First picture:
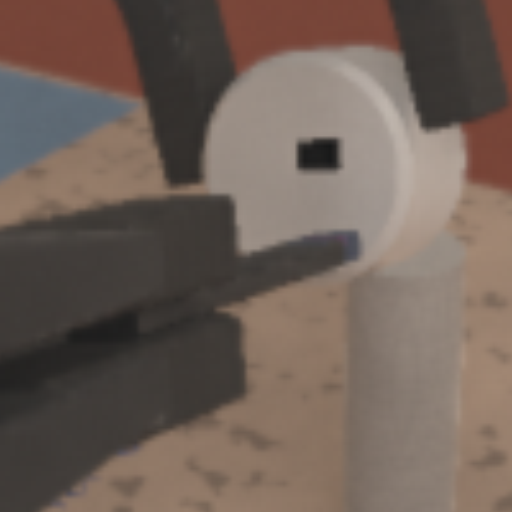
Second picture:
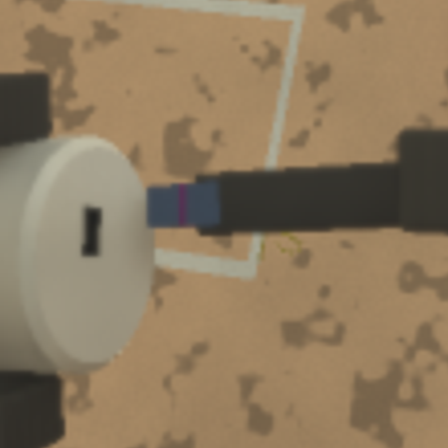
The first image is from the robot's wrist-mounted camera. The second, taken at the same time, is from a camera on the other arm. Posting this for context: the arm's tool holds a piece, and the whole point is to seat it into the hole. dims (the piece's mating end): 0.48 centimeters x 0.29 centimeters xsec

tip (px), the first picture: (340, 244)
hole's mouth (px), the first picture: (319, 155)
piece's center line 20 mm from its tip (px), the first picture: (255, 272)
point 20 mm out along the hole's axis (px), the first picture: (226, 173)
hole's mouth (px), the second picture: (91, 231)
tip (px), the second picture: (153, 207)
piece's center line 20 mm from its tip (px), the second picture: (308, 199)
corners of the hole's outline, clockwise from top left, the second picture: (83, 206), (101, 207), (99, 255), (82, 255)
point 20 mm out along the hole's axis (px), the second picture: (251, 231)
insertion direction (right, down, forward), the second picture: [-0.89, 0.07, 0.44]
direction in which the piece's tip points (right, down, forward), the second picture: [-0.89, 0.11, 0.43]
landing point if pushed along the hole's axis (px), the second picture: (139, 207)
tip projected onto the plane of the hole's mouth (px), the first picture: (348, 242)

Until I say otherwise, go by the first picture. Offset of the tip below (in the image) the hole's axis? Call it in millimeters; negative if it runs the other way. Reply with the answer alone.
10.0

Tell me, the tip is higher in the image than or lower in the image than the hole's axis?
lower

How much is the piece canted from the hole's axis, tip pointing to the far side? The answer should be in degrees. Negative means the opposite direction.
2.2

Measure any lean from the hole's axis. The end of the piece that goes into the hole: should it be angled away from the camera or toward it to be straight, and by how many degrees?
Toward the camera, 2.2°

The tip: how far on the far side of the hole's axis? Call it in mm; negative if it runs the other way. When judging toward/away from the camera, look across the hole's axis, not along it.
-1.0
